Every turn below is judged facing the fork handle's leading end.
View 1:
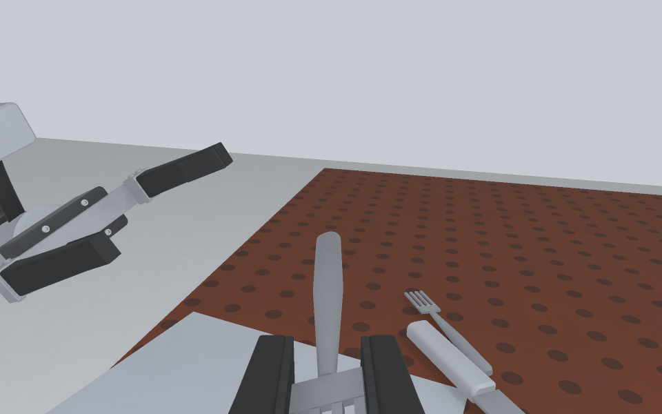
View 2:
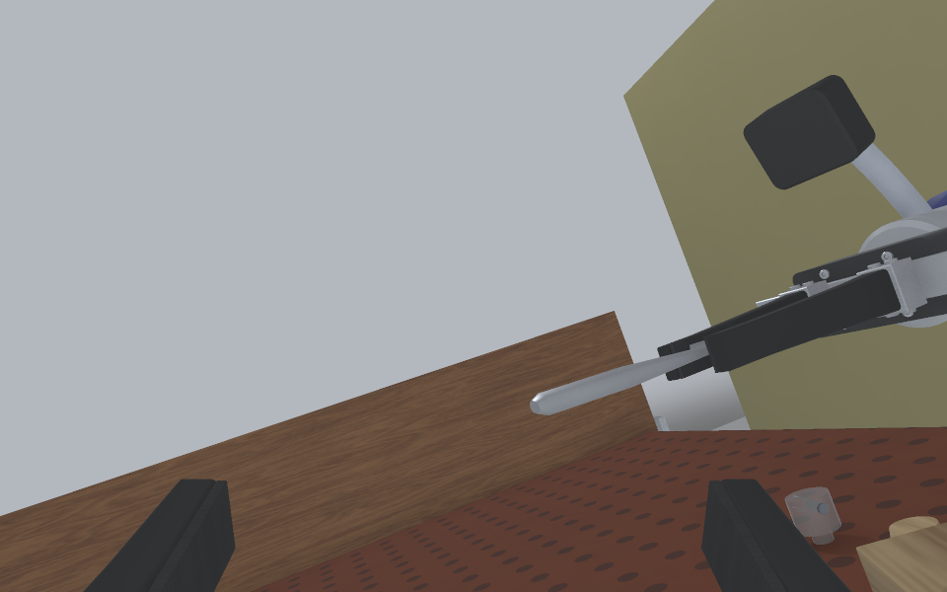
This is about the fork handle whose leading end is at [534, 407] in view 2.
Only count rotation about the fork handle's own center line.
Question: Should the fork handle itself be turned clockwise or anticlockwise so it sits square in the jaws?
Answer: Anticlockwise

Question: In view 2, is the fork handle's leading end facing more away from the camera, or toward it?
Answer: Toward

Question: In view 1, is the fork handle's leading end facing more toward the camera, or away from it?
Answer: Away
